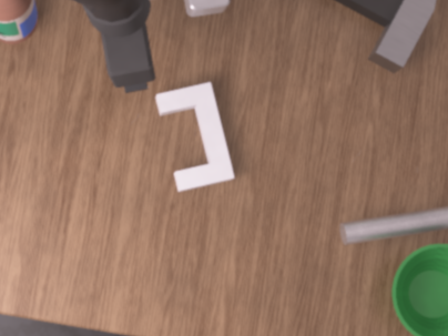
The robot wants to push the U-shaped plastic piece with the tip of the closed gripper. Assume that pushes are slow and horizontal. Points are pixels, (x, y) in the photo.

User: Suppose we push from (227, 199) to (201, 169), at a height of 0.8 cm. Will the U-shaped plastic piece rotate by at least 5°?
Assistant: Yes.
